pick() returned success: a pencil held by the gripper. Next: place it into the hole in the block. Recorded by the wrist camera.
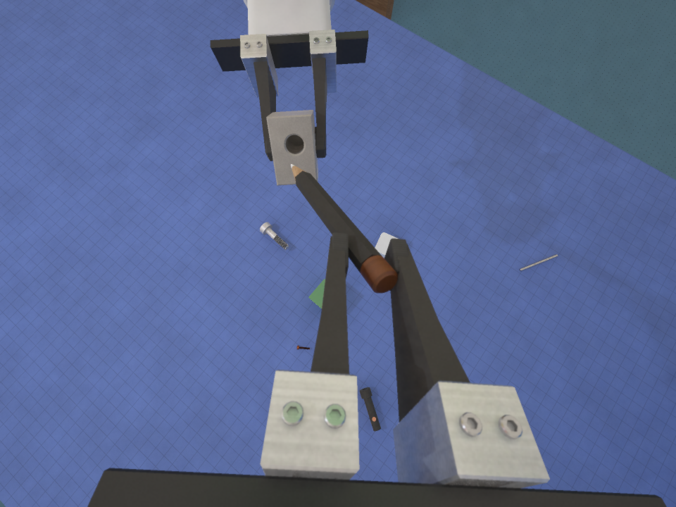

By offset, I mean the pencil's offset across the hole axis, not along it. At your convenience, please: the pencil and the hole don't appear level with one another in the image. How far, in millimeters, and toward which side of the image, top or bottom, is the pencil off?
Toward the bottom, 9.3 mm

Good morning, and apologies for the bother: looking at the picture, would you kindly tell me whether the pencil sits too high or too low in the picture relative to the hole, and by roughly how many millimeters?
Too low, by 9.3 mm

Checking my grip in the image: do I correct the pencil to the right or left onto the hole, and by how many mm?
Right, 1.8 mm

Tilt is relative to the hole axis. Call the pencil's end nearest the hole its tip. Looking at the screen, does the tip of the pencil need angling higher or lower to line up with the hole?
Lower

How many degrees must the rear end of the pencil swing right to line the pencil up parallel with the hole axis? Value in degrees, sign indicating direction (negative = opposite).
-22

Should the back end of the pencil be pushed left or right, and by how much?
Left, 22°

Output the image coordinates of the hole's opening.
(294, 144)

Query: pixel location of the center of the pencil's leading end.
(291, 164)

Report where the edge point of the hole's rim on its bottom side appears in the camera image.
(295, 154)

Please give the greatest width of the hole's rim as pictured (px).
20 px

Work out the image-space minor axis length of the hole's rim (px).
18 px

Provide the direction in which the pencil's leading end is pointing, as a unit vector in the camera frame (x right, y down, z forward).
[-0.40, -0.60, 0.69]

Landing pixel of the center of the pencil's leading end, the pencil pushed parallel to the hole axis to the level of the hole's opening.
(292, 160)
